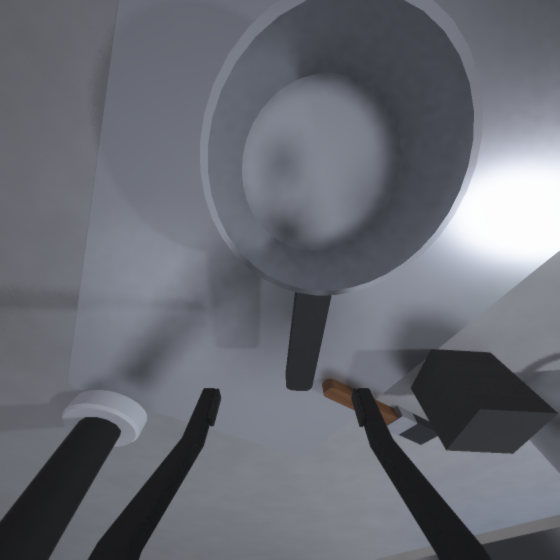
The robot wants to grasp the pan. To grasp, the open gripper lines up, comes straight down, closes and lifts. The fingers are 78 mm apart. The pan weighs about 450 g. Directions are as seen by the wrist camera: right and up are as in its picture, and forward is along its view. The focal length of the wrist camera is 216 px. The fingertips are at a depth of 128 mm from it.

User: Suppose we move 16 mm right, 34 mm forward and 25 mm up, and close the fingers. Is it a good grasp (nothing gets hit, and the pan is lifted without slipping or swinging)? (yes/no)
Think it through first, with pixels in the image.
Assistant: Open fingertips: (254, 336) and (357, 336)
Their height above the table: 41 mm
Way in: clear.
The fingers overlap it by 7 mm from their tips.
Width at the pads: 22 mm
Once gripped, the pads press on it about 5° from head-on.
Weight: about 450 g
Center of mass: (322, 189), 100 mm horizontally from the middle of where it's gripped
That's more twist than the pads can resist.
Answer: no

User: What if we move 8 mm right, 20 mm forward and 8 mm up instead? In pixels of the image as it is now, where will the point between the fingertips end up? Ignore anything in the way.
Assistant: (297, 366)

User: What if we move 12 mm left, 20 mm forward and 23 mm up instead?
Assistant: (267, 344)

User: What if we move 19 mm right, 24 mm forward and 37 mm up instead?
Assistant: (312, 323)
